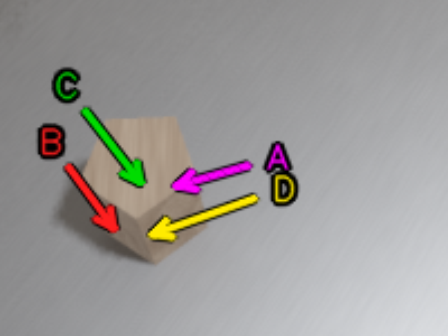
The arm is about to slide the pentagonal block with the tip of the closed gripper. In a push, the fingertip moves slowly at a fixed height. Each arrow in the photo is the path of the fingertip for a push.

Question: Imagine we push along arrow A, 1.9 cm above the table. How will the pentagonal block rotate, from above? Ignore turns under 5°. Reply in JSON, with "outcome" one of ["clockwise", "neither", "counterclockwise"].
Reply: {"outcome": "neither"}
